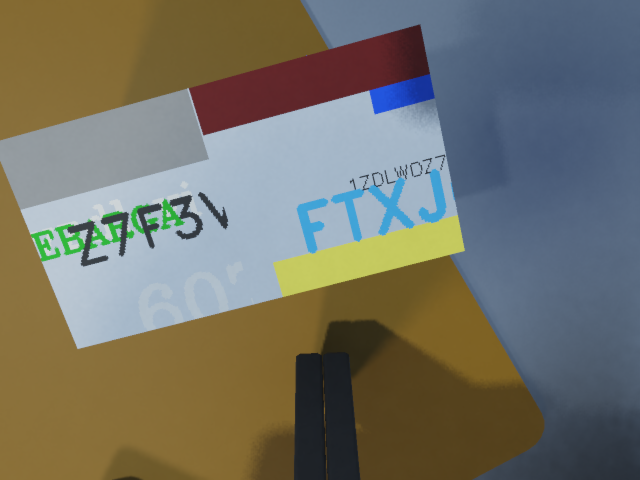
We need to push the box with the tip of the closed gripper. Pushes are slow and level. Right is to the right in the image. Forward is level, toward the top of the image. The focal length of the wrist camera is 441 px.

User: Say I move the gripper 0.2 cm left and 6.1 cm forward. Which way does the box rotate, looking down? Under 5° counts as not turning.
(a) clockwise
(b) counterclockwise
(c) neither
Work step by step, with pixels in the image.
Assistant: The push goes from (323, 376) to (314, 136).
In the image, it goes mostly up.
The center of mass is at (253, 186). Projected to the push's height, it's at (260, 181).
The push's line passes right of the center of mass.
Pushing up, right of the center of mass, turns it counterclockwise.
Answer: b
